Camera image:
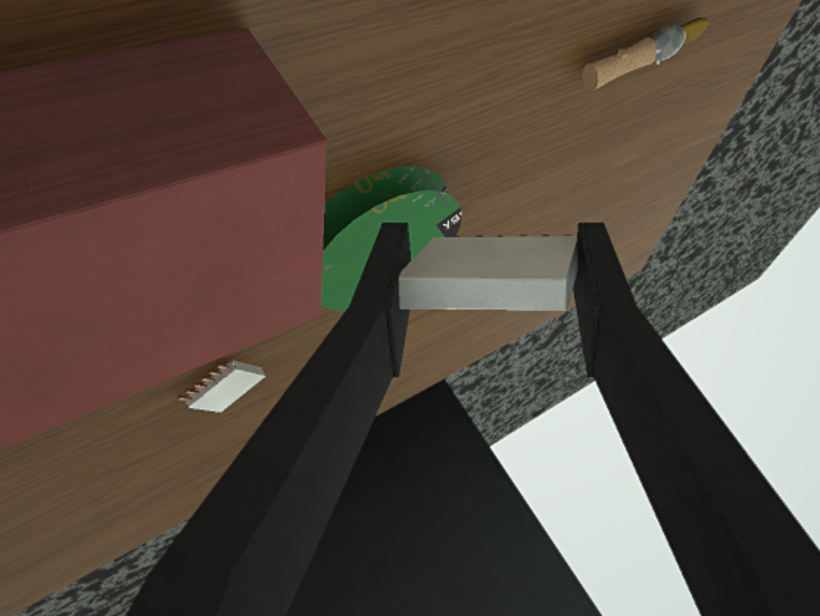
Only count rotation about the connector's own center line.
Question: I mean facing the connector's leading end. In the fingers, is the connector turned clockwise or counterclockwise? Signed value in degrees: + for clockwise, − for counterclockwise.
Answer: +4
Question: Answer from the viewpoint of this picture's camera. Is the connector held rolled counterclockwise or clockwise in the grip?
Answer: counterclockwise
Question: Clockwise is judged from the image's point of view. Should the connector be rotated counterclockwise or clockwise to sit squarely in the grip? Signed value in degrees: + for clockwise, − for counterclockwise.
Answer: +4
